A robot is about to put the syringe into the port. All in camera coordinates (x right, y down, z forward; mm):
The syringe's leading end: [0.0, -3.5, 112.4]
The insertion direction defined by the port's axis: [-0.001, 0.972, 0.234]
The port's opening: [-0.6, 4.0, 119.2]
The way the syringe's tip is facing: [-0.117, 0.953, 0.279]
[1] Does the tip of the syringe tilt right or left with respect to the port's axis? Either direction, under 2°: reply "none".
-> Left

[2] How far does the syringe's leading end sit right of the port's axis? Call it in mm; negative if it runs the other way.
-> +0.6

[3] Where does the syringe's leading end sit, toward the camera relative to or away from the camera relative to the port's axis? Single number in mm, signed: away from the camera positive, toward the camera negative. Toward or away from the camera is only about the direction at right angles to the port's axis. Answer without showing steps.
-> -4.8
